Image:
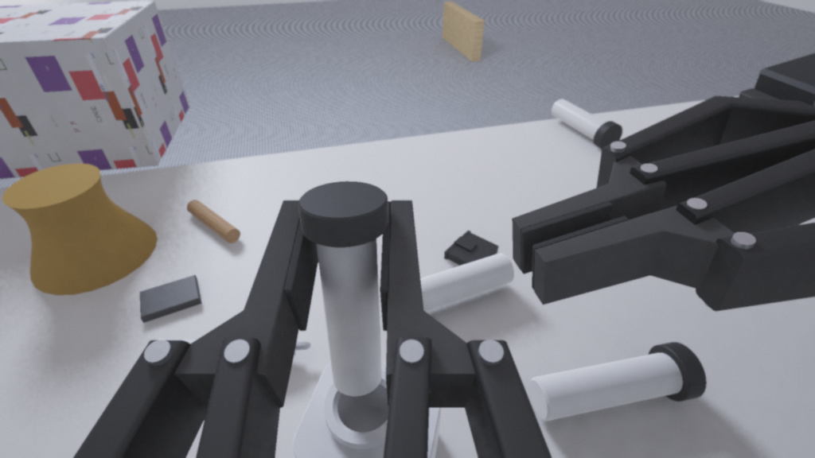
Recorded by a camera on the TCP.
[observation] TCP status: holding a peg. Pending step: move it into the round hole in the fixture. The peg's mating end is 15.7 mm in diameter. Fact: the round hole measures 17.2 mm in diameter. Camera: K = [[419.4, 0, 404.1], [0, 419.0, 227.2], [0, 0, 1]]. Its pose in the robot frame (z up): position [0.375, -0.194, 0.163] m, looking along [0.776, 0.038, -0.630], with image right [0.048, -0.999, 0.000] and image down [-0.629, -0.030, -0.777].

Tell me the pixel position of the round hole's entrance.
[364, 402]
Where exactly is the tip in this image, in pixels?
[357, 377]
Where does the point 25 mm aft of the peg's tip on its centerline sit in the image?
[352, 317]
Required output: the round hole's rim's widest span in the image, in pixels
56 px
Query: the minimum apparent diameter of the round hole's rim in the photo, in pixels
51 px
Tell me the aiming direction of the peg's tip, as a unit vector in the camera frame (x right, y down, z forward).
[0.00, 0.87, 0.49]
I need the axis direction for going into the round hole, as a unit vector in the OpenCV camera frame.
[0.00, 0.78, 0.63]
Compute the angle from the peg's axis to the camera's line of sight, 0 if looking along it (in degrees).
41.5°
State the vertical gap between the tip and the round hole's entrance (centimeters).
0.36 cm
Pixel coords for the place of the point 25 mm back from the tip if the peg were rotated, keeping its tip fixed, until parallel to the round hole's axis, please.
[351, 329]
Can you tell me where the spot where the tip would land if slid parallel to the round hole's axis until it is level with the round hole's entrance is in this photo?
[358, 383]
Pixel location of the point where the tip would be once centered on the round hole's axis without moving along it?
[363, 396]
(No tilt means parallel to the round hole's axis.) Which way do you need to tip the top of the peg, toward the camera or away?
toward
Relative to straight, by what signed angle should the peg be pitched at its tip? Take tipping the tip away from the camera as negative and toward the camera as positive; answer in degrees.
-9.6°
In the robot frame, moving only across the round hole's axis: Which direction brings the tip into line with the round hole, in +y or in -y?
-y
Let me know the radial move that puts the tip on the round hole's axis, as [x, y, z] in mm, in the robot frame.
[-6.5, -2.8, 0.0]
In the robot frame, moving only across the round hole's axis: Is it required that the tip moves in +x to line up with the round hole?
no
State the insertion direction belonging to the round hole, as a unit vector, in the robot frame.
[0.00, 0.00, -1.00]
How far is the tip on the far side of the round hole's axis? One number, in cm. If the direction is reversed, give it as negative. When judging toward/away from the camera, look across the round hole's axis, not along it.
0.69
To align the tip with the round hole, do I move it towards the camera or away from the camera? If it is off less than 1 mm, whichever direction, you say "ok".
towards
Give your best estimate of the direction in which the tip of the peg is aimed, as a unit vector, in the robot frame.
[-0.17, -0.01, -0.99]
